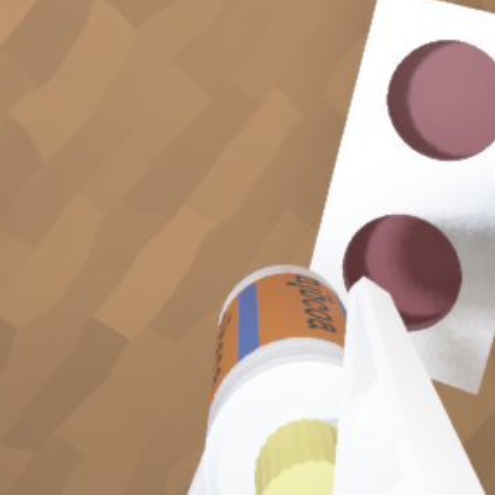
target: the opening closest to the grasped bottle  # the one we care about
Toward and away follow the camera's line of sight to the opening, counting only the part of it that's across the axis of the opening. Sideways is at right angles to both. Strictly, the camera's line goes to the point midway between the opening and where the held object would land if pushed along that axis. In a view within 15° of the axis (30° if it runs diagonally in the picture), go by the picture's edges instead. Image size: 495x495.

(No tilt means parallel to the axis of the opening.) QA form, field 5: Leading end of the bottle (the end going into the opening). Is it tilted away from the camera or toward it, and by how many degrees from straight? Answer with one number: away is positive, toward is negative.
12°

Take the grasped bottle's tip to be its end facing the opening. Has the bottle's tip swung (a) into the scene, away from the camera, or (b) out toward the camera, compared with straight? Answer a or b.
a

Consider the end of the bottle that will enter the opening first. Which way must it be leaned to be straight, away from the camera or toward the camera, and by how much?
Toward the camera, 12°

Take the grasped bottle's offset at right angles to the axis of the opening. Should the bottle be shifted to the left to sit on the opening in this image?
No

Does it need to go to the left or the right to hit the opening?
right

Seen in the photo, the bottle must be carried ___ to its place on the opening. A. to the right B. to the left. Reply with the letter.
A

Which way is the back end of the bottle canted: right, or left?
It's canted right.

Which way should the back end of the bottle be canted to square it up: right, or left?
It should be canted left.
